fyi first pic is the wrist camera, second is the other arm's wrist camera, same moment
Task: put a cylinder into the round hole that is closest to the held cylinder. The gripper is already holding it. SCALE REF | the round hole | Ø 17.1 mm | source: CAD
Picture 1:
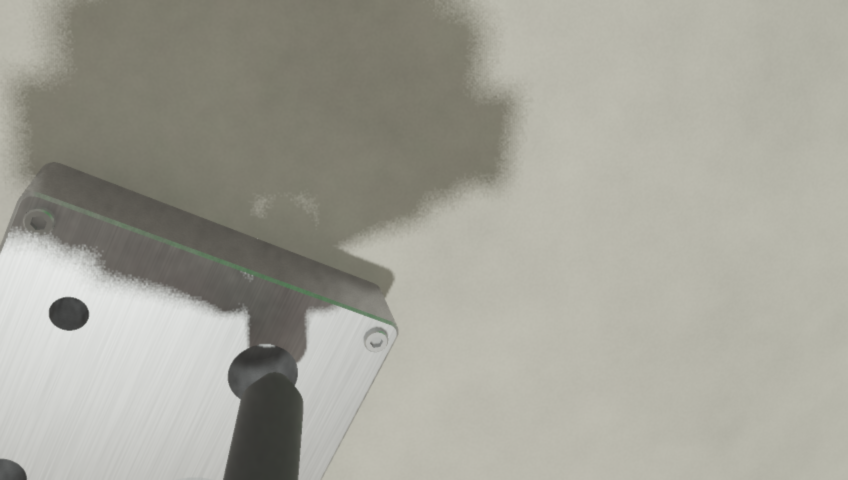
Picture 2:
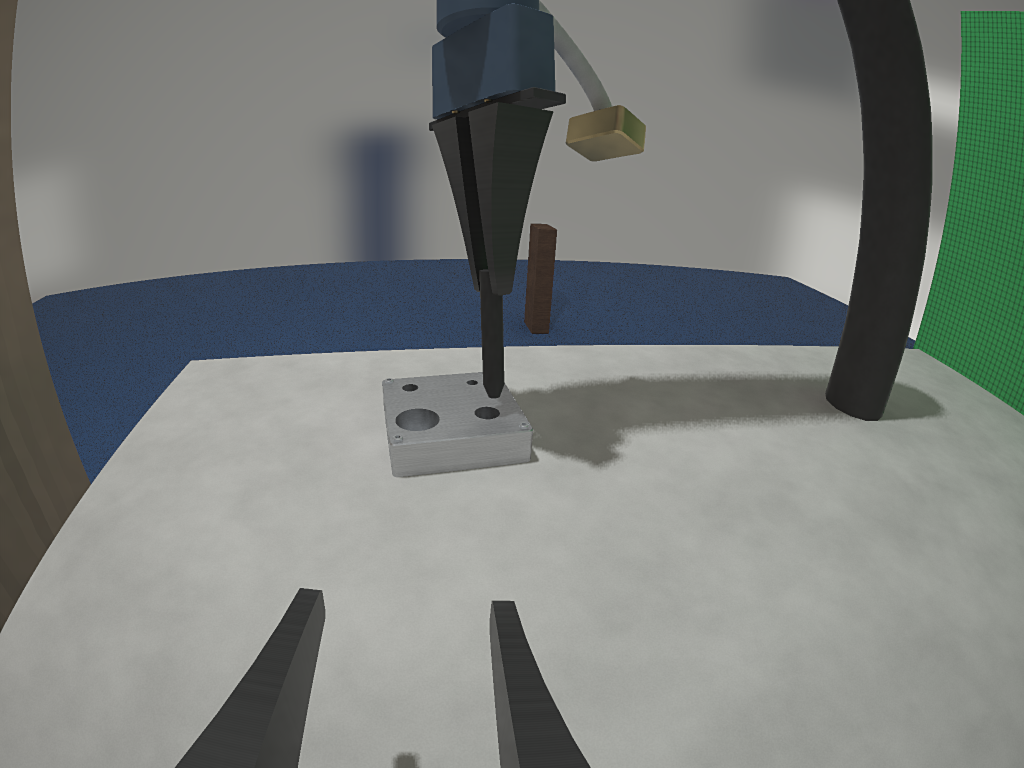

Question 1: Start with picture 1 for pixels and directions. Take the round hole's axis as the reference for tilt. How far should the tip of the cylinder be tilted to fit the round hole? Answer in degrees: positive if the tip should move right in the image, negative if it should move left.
-8°

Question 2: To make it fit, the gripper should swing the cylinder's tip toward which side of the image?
Left

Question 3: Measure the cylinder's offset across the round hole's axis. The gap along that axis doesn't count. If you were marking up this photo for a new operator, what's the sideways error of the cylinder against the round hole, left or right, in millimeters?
Right, 2 mm

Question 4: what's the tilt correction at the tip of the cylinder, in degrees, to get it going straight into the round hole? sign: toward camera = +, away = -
+2°

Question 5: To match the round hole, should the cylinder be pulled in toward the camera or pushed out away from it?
Pushed out

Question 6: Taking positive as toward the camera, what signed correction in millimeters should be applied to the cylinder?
-4 mm

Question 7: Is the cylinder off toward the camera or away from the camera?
toward the camera
